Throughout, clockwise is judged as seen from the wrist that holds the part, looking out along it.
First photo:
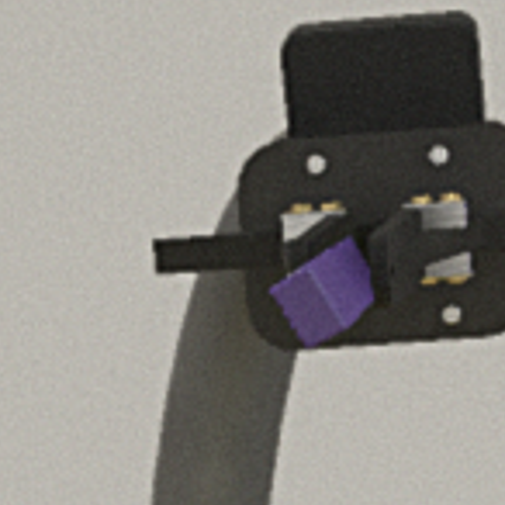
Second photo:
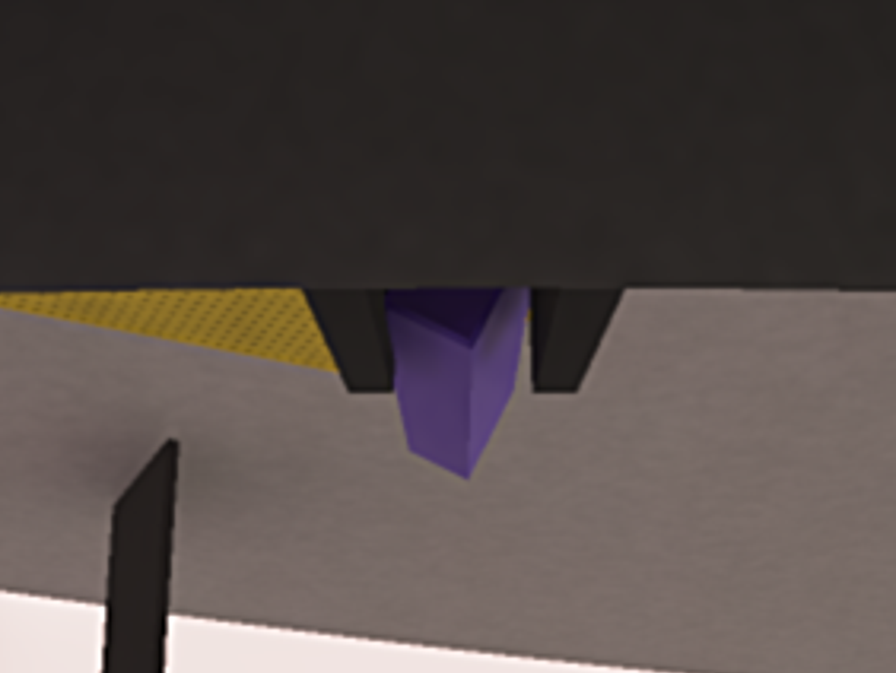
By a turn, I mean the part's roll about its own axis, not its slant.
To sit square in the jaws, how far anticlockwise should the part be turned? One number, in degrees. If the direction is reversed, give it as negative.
27
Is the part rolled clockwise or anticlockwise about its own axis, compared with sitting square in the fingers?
clockwise
